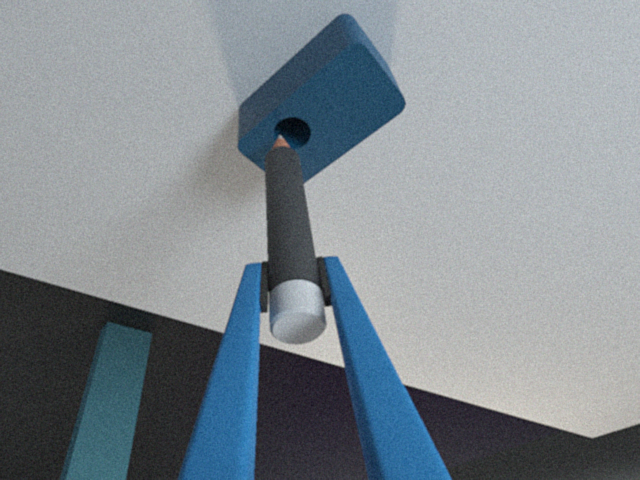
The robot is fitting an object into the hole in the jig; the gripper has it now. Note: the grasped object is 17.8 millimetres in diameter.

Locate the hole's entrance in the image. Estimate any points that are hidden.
(292, 133)

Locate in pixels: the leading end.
(279, 136)

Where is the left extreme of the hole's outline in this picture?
(273, 135)

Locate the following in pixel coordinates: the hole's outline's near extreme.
(290, 116)

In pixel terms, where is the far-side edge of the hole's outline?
(293, 149)

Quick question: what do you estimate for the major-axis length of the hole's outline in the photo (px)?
38

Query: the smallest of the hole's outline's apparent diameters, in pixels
32

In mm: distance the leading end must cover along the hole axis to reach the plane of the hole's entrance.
2.4 mm

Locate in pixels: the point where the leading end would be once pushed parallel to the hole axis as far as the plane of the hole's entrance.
(279, 134)

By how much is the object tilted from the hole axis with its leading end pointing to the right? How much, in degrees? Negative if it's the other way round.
-1

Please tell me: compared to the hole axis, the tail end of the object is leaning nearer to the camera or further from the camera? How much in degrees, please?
8 degrees nearer

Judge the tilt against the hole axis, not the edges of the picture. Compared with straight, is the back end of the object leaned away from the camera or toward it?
Toward the camera
